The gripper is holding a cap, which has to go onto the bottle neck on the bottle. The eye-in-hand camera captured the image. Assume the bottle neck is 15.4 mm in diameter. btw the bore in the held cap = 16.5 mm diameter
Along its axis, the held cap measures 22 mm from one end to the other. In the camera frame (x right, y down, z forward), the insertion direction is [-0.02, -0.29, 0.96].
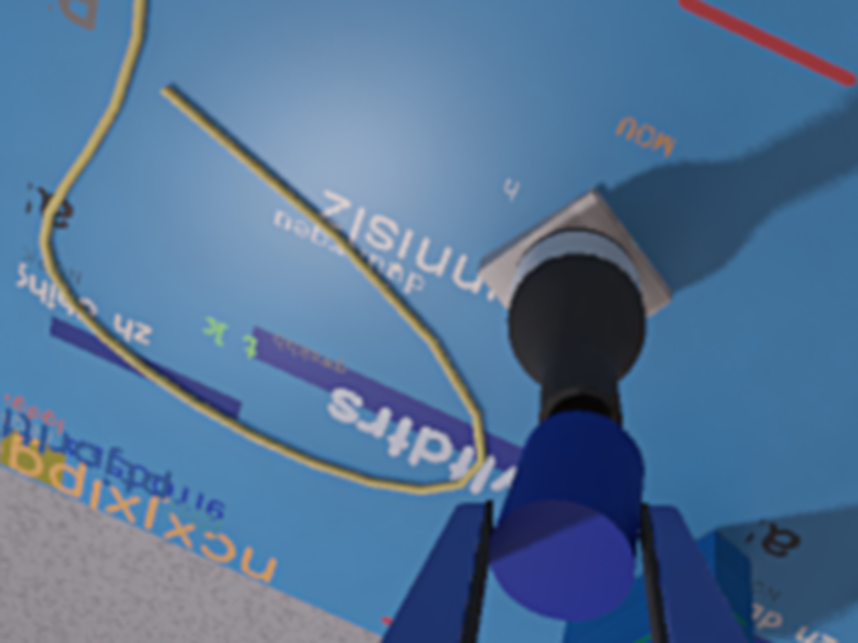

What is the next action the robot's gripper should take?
Swing the cap's rear end 9° to the right, pivoting on its leading end. Move the cap 1 mm toward the viewer. Then guide it straight on.
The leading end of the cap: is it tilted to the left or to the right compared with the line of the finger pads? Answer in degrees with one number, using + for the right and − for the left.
8
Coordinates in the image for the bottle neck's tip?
(581, 424)
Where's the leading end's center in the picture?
(582, 465)
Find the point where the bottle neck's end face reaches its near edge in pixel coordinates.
(579, 386)
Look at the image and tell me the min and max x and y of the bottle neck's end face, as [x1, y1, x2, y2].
[538, 386, 623, 462]
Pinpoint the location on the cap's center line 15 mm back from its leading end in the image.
(568, 526)
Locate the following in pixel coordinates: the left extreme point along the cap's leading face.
(521, 461)
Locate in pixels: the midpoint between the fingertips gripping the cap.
(567, 518)
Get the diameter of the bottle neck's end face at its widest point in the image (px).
86
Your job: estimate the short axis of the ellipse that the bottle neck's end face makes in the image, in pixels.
75
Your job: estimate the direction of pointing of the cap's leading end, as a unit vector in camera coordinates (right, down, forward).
[0.15, -0.32, 0.94]
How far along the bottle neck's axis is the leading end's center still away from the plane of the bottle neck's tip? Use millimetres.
10 mm
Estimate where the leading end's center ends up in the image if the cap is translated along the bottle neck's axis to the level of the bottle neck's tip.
(581, 431)
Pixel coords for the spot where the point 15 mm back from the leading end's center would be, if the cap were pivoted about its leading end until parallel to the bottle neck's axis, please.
(585, 524)
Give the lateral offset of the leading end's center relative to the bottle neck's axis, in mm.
1
